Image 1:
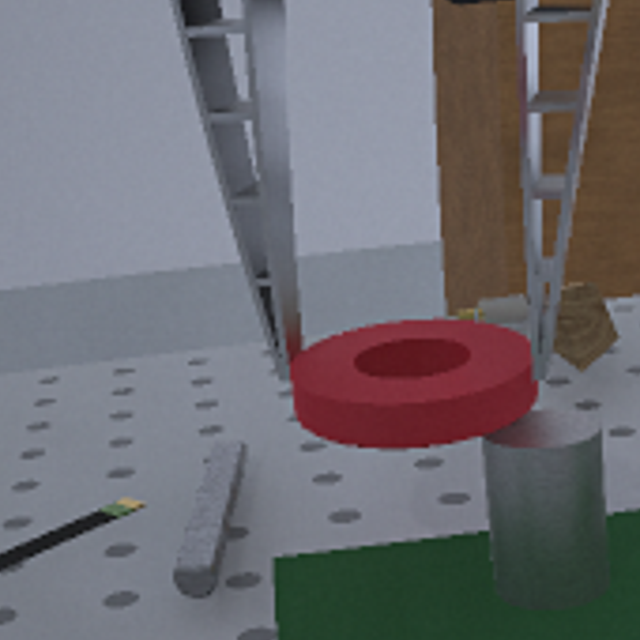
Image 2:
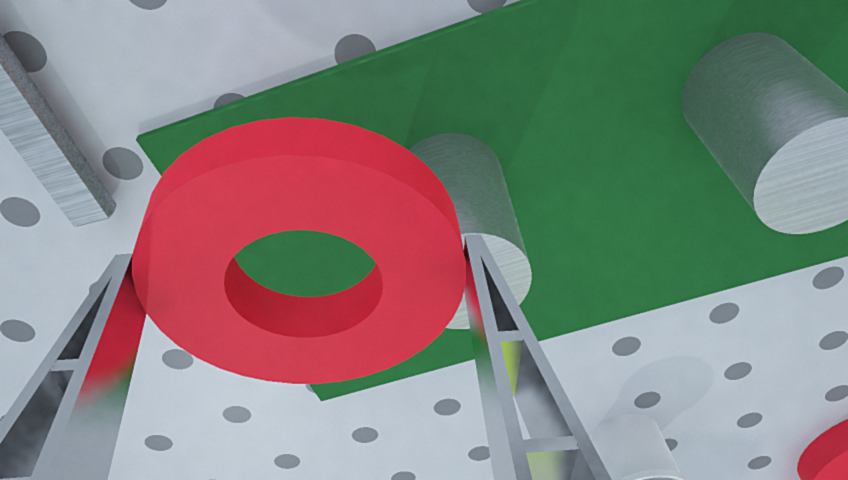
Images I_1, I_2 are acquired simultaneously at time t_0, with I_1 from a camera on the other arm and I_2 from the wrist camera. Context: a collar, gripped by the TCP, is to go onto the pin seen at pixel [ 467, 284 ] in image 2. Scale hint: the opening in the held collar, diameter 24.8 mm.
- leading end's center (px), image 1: (416, 399)
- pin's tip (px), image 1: (541, 427)
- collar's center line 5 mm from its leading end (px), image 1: (414, 377)
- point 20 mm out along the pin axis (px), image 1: (535, 329)
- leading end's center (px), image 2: (307, 247)
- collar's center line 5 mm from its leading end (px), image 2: (305, 268)
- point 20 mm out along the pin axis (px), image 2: (482, 367)
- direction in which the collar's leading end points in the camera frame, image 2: [-0.08, -0.68, 0.73]
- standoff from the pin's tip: 2.3 mm
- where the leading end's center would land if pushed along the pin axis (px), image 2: (307, 238)
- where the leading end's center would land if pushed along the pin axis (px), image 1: (417, 410)

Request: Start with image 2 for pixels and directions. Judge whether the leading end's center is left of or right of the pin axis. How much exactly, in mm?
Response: 27.7 mm left

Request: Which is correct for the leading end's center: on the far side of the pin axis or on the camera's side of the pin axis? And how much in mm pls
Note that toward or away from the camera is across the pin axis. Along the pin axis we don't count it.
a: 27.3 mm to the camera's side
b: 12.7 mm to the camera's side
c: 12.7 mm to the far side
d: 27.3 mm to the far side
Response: b

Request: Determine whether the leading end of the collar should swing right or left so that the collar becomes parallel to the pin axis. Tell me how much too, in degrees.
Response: 1° right

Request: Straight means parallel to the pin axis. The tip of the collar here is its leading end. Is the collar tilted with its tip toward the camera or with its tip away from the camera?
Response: It's tilted 4° with its tip toward the camera.

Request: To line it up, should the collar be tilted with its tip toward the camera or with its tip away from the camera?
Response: Tilt it 4° with its tip away from the camera.
